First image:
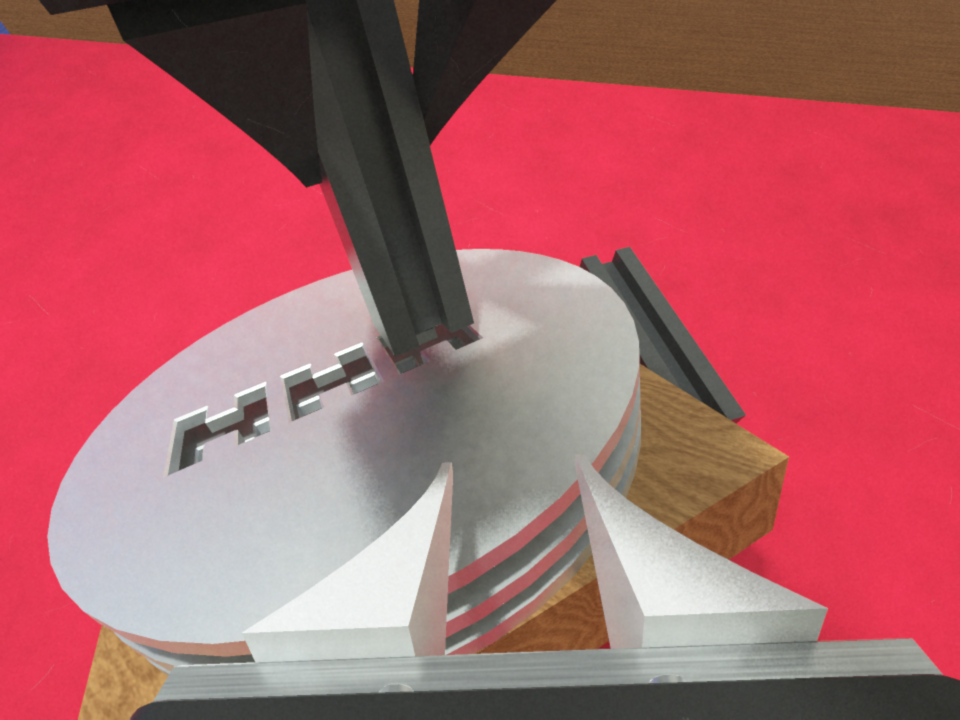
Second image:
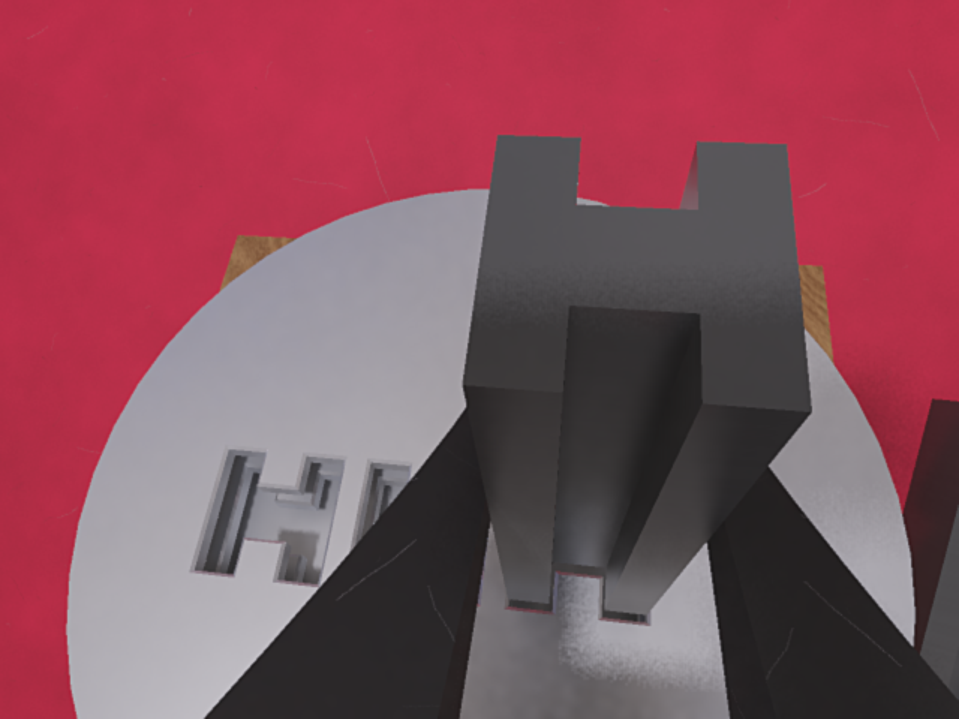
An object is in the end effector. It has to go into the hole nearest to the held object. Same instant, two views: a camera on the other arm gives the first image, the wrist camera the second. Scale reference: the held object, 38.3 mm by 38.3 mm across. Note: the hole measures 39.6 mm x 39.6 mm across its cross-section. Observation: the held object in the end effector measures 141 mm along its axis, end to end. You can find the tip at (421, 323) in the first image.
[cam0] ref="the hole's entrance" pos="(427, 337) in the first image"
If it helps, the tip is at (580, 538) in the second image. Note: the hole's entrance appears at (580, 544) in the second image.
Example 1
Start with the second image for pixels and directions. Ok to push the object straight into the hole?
Yes. It's lined up and straight, so push it straight in.
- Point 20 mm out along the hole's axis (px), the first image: (415, 300)
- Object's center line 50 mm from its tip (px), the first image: (388, 219)
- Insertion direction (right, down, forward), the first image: [0.21, 0.81, 0.55]
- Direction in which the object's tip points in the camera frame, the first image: [0.21, 0.81, 0.55]
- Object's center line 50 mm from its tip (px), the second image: (590, 484)
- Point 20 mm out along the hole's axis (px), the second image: (584, 527)
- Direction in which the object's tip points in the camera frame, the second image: [0.08, 0.47, 0.88]
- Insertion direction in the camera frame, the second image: [0.08, 0.47, 0.88]
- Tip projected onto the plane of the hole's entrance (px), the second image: (579, 544)
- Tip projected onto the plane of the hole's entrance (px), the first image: (426, 337)
